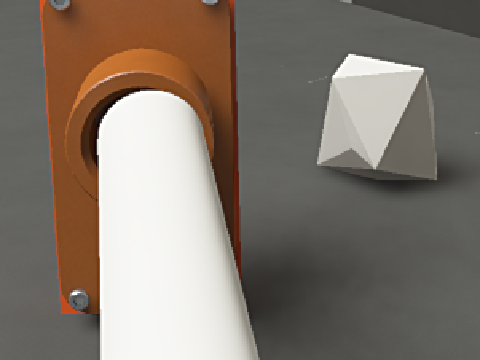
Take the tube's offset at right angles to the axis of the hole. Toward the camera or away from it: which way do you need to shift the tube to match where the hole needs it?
Away
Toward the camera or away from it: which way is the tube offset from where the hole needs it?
Toward
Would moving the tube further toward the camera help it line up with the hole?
No
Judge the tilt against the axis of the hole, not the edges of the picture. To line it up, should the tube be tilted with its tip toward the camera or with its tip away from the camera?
Tilt it 7° with its tip away from the camera.
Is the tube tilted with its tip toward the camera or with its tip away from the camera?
It's tilted 7° with its tip toward the camera.
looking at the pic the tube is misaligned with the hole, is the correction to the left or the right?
to the left
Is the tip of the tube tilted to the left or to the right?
The tip is tilted to the left.
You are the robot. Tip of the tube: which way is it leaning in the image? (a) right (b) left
b
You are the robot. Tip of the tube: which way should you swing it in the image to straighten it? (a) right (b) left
a
